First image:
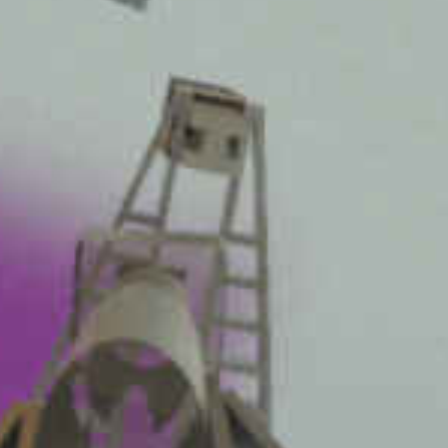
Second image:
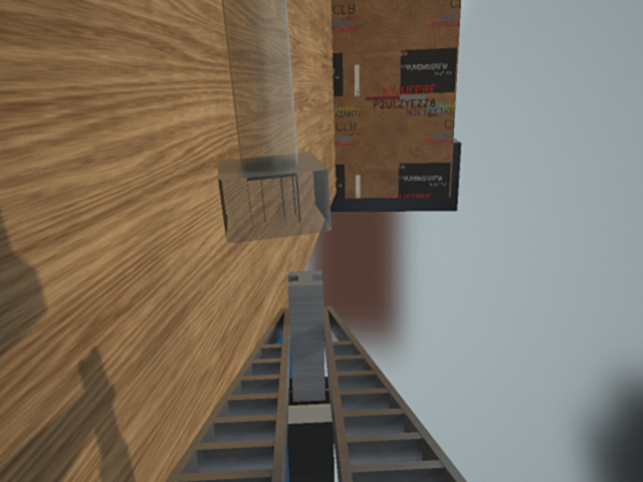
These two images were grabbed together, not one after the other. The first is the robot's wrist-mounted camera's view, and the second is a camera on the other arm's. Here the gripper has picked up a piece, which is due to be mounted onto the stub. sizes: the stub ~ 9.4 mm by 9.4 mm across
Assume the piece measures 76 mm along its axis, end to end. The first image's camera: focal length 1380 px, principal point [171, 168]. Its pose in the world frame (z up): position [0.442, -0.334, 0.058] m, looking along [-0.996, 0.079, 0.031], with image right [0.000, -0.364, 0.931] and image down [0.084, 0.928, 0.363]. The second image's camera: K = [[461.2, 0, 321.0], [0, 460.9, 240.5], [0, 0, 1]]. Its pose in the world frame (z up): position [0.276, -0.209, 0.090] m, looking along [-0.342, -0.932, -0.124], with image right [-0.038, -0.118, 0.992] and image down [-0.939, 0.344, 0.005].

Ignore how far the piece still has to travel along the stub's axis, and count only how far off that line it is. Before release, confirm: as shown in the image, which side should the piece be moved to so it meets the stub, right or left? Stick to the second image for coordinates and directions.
Right
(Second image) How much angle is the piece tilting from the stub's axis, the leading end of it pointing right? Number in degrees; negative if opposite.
+2.1
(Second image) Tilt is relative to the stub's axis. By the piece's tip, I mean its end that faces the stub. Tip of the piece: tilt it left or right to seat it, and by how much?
Left by 2.1°
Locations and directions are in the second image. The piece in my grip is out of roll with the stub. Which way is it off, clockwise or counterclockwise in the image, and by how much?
Counterclockwise, by 8.5°.
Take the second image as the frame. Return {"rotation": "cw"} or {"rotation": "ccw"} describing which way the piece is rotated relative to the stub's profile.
{"rotation": "ccw"}
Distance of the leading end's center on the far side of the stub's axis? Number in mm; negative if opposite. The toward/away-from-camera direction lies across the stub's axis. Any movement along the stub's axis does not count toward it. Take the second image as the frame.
-22
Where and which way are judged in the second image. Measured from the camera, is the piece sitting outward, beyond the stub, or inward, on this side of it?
Inward
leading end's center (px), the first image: [150, 300]
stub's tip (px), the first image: [215, 143]
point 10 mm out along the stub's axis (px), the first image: [218, 148]
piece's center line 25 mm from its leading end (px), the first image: [143, 338]
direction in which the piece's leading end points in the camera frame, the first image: [0.02, -0.09, 1.00]
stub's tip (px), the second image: [305, 278]
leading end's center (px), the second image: [275, 221]
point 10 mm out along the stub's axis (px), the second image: [303, 243]
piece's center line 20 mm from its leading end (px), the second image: [265, 124]
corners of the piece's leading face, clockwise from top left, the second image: [225, 213], [314, 203], [332, 231], [226, 244]
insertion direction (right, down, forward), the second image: [0.02, 0.94, 0.34]
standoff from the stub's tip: 23 mm
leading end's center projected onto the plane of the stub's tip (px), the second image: [280, 320]
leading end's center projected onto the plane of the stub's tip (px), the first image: [150, 272]
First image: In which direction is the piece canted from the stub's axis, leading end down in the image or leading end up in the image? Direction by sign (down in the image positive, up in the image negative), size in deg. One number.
-0.2
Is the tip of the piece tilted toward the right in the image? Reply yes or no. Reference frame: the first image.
yes
